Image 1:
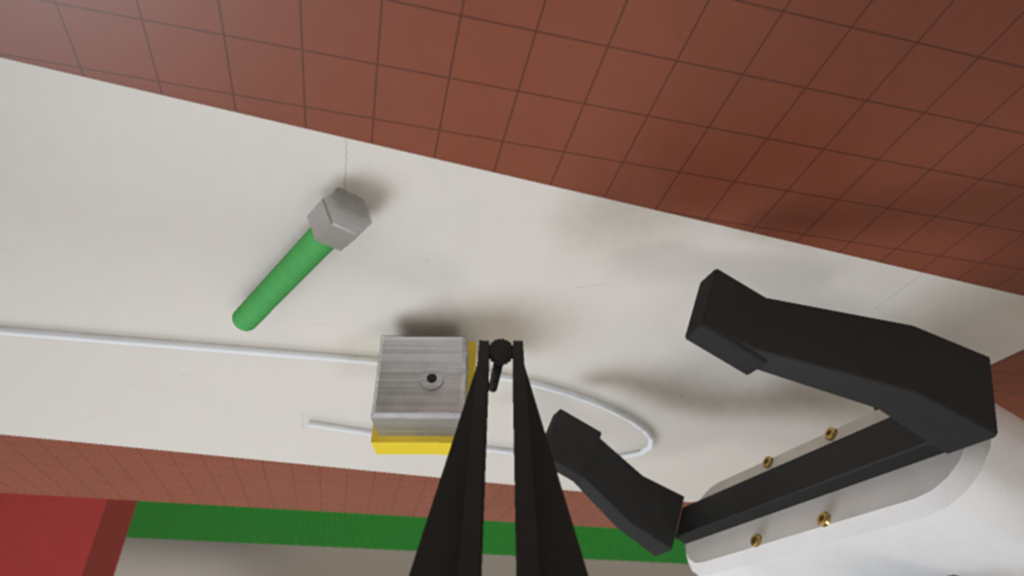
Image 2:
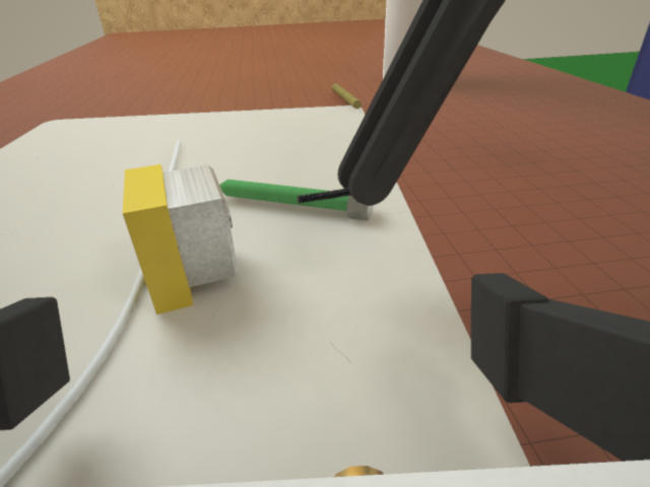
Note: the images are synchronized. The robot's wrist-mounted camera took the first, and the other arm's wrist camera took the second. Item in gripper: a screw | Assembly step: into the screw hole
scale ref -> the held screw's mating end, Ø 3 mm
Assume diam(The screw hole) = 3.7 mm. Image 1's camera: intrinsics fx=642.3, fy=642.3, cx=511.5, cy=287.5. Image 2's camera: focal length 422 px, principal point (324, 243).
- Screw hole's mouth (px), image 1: (431, 378)
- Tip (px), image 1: (492, 388)
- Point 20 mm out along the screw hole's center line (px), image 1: (426, 351)
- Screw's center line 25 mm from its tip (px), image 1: (501, 351)
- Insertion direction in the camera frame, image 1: [-0.02, 0.55, 0.83]
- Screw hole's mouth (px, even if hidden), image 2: (230, 217)
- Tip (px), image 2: (297, 199)
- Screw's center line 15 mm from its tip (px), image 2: (341, 193)
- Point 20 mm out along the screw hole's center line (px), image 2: (281, 206)
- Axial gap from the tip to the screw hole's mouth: 21 mm
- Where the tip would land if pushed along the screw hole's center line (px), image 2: (235, 212)
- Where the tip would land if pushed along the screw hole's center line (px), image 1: (493, 413)
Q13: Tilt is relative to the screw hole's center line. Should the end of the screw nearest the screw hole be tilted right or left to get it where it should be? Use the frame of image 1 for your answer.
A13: right
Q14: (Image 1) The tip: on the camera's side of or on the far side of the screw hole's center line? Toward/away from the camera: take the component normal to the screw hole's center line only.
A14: Camera's side
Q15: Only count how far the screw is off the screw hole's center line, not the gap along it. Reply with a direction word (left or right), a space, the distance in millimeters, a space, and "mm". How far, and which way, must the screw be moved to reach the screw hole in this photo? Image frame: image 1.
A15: left 20 mm
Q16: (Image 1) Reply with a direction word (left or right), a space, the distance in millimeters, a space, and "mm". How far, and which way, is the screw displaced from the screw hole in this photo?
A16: right 20 mm
